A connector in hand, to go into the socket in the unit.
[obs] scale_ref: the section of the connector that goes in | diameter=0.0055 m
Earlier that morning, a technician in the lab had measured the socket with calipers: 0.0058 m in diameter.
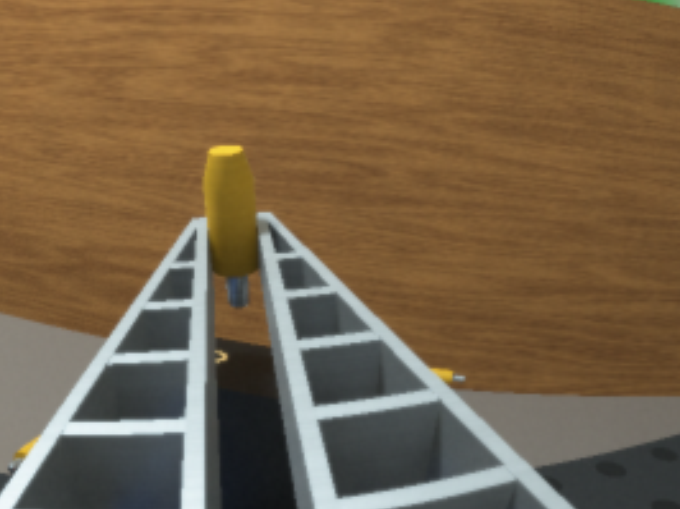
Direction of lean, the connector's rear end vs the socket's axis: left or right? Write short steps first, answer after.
Leading end at [239, 304]
30 mm back along its center line: [229, 192]
If it were straight, that would be at [250, 185]
The difference has a component of 20.4 px left
At about 4.23 px/mm, that's 20.4 / 4.23 = 4.8 mm
Its rear end leans asin(4.8 / 30) = 9° that way, so its leading end points right
=> Left

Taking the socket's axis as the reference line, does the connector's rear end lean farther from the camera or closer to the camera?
Closer
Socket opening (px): [211, 355]
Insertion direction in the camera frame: [-0.09, 1.00, 0.03]
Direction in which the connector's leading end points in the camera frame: [0.07, 0.94, 0.33]
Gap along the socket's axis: 14.8 mm
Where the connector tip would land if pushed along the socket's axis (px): [234, 359]
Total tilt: 20°
